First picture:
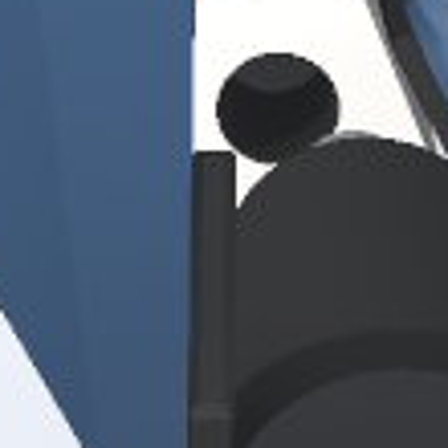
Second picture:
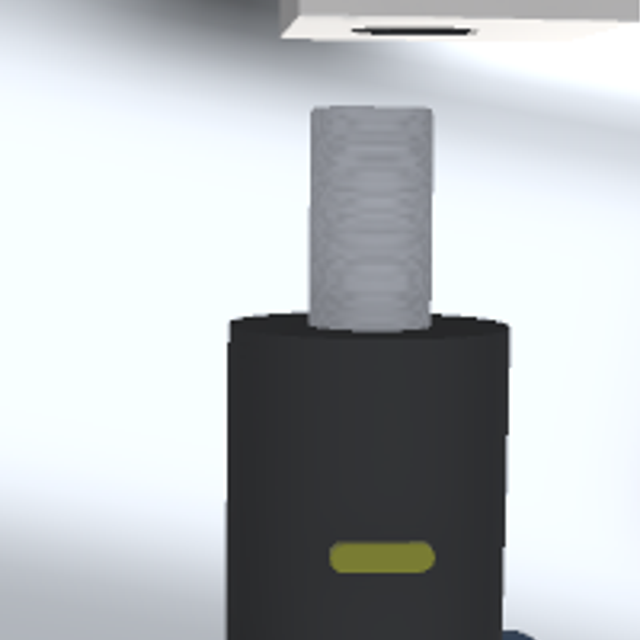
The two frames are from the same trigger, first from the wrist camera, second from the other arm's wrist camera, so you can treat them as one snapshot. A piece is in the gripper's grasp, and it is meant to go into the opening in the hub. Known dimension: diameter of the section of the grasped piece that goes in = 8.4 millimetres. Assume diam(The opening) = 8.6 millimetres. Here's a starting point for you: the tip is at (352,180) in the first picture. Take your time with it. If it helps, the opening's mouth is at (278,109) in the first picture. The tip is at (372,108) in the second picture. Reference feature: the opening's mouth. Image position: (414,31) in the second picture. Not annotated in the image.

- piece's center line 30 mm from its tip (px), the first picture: (379,377)
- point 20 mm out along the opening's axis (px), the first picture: (285,220)
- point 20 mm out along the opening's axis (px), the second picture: (411,310)
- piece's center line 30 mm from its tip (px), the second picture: (365,541)
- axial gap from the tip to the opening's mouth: 6 mm
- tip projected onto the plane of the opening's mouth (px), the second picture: (373,25)
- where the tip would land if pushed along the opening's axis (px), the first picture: (347,151)
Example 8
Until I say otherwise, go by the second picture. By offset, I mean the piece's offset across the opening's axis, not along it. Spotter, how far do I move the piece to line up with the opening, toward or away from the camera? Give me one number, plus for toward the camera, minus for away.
-6 mm
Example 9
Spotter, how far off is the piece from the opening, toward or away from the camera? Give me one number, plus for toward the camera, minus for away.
+6 mm
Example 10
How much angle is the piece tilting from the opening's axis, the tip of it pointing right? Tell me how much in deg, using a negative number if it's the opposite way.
0
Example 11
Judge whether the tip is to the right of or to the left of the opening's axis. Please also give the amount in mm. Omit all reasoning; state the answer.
left, 3 mm
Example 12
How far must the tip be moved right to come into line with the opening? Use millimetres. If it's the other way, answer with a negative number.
+3
